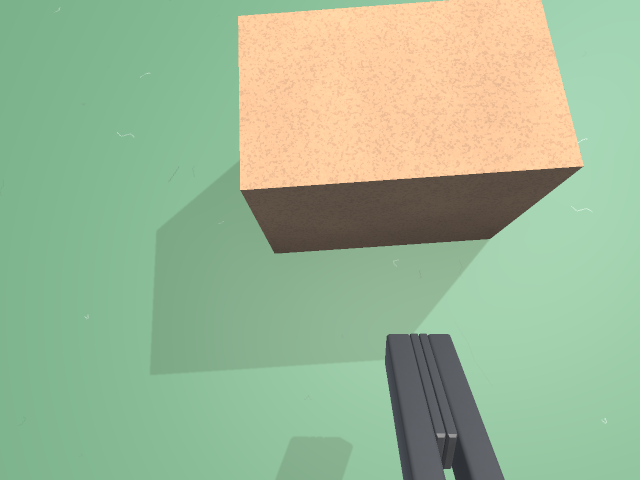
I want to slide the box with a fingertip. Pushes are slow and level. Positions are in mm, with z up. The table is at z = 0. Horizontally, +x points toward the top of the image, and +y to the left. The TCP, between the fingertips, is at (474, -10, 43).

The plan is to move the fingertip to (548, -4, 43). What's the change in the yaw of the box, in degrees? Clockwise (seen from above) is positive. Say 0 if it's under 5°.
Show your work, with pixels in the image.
The push goes from (416, 348) to (384, 119).
In the image, it goes mostly up.
The center of mass is at (384, 145). Projected to the push's height, it's at (388, 131).
The push's line passes through the center of mass.
Pushing up, through the center of mass, slides it with almost no turn.
Answer: 0
